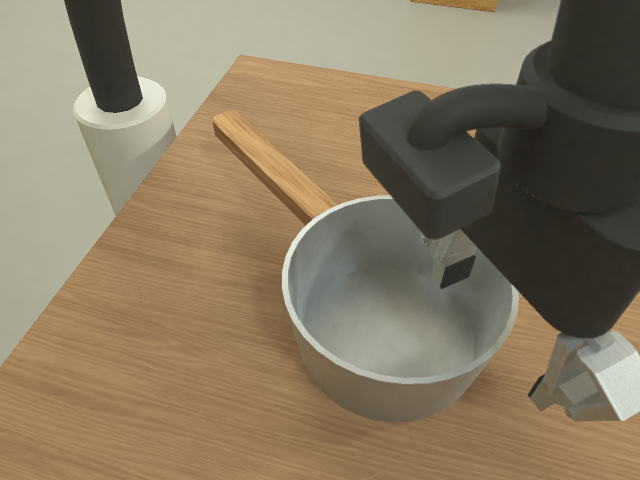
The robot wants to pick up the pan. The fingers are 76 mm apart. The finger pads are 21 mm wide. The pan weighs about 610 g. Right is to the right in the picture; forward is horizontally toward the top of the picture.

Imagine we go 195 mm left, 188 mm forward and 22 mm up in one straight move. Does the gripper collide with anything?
Yes
